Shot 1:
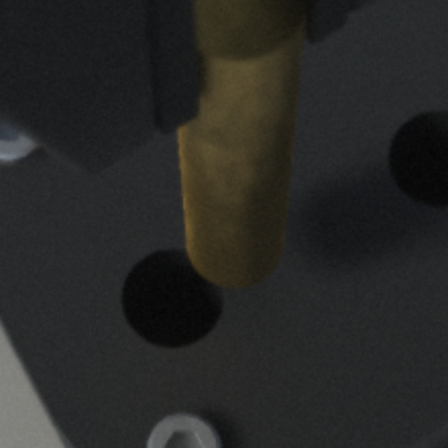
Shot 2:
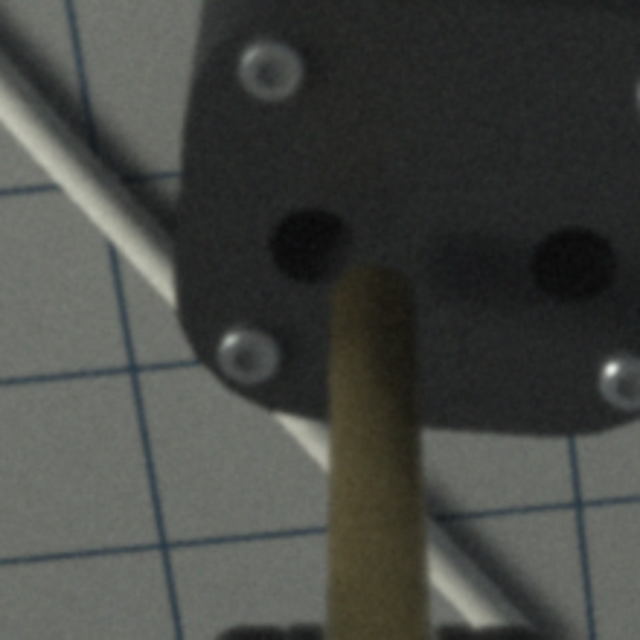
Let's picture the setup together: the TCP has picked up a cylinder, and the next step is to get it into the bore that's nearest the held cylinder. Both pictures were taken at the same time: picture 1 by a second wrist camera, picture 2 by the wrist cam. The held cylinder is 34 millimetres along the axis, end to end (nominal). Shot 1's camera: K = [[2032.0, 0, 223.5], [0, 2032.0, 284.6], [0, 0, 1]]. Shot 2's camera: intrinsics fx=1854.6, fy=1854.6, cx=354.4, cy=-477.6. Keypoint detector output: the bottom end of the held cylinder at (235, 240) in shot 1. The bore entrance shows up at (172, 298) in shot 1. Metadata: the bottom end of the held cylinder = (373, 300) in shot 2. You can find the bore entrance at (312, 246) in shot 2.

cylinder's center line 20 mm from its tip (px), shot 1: (236, 116)
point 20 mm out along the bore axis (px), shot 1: (160, 191)
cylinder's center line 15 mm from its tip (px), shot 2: (376, 478)
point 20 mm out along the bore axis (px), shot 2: (304, 472)
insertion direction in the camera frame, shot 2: [0.00, -0.25, 0.97]
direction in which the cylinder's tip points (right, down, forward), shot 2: [0.00, -0.25, 0.97]
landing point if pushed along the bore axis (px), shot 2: (373, 250)
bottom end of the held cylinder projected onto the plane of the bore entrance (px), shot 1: (235, 265)
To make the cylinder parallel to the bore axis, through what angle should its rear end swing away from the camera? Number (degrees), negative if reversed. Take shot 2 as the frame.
0.0
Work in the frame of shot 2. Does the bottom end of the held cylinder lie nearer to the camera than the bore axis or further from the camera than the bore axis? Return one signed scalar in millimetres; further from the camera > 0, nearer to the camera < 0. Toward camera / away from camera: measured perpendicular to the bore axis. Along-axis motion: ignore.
0.3
